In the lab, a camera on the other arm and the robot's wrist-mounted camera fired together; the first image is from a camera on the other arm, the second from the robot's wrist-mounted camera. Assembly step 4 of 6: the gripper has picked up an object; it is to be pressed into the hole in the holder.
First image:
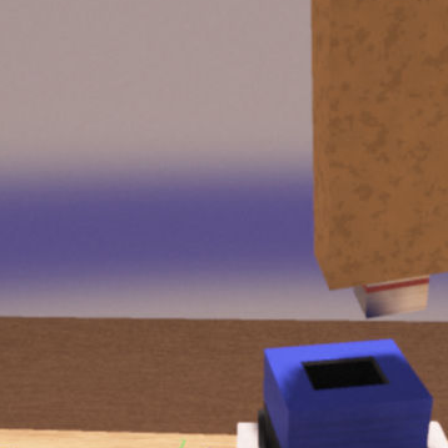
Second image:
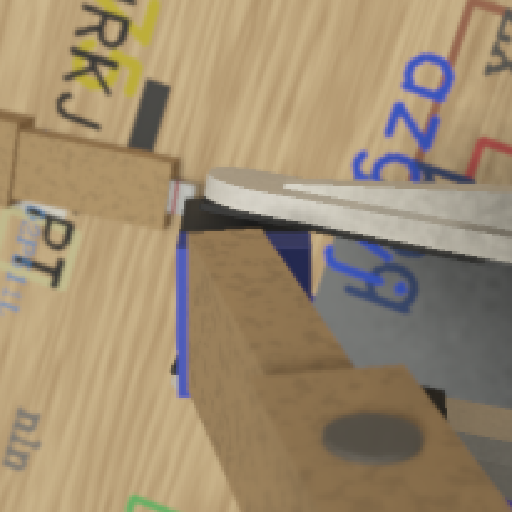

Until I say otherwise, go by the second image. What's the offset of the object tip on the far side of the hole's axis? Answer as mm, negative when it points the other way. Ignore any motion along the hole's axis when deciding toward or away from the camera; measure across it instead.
-5
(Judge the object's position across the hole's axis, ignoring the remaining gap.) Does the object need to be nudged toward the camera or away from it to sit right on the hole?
Away from it
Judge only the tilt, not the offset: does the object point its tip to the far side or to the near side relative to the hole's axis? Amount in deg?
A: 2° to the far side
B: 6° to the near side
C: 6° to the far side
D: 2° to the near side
B
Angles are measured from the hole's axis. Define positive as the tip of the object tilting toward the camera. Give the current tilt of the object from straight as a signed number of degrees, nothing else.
6
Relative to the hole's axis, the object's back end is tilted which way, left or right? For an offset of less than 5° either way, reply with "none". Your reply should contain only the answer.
Right
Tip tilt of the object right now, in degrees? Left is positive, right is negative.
+13°
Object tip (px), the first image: (389, 301)
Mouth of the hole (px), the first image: (344, 372)
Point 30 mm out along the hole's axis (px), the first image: (362, 97)
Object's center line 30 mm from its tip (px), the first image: (404, 37)
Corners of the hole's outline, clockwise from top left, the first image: (303, 362), (370, 357), (386, 382), (316, 388)
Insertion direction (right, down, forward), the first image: [-0.02, 0.91, 0.42]
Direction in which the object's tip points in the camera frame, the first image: [0.04, 0.78, 0.62]
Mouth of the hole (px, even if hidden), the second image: (244, 324)
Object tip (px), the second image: (211, 288)
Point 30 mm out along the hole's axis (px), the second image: (242, 430)
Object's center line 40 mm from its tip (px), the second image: (320, 490)
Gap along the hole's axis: 7 mm
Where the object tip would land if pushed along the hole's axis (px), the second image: (213, 269)
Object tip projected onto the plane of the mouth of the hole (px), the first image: (384, 355)
